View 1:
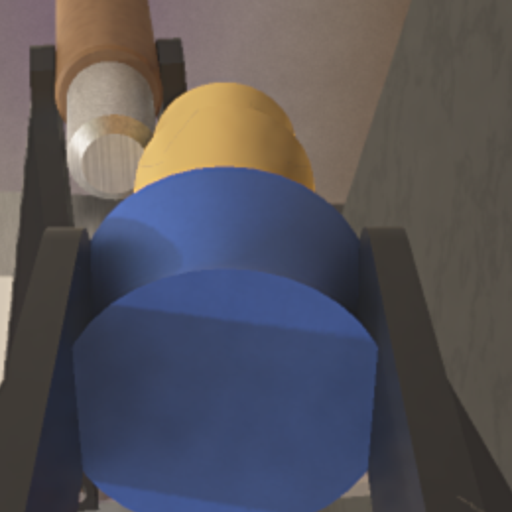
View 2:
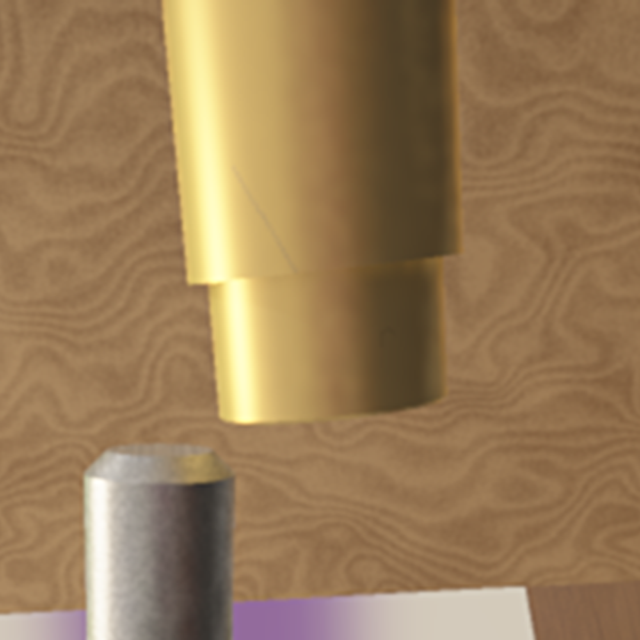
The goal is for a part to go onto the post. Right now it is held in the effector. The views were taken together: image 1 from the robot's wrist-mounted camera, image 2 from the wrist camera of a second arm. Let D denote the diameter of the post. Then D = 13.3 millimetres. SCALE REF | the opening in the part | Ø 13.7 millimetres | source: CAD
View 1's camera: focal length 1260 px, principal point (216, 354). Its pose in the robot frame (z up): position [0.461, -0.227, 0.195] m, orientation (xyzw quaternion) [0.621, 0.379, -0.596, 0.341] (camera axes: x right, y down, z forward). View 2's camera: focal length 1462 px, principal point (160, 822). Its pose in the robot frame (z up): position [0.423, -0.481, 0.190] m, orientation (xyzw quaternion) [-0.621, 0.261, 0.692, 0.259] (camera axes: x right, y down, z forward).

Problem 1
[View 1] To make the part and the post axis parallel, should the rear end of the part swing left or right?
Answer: right

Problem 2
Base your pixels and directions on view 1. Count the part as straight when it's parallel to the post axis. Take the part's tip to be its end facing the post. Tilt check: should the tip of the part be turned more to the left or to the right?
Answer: left

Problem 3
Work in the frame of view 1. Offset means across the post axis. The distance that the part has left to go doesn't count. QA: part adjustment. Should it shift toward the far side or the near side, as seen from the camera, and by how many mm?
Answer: Far side, 1.3 mm

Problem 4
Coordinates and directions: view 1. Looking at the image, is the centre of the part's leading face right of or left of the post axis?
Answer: right

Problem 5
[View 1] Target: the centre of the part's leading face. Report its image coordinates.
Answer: (224, 149)

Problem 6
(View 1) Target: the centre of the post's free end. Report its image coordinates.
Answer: (114, 164)

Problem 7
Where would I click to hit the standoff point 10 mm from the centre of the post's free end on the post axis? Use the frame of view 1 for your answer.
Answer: (117, 197)

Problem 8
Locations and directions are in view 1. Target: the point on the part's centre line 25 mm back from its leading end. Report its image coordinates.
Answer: (224, 240)

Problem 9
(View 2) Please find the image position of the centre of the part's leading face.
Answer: (332, 408)

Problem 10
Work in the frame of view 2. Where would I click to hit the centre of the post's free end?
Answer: (160, 450)

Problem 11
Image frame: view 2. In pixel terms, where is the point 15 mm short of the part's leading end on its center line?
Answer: (321, 226)

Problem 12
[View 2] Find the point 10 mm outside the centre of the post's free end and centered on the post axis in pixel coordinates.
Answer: (160, 329)

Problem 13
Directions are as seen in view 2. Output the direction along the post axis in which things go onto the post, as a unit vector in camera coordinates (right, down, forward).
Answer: [0.00, 0.93, 0.36]

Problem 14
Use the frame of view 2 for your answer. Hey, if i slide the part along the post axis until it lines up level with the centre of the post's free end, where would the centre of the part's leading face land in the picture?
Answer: (331, 446)

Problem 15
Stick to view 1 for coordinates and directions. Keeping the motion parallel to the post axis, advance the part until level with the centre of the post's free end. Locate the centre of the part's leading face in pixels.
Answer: (222, 139)

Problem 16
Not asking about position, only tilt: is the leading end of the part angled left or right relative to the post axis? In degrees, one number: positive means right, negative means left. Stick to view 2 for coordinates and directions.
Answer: 6

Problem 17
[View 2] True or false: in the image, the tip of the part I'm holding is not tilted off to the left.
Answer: True
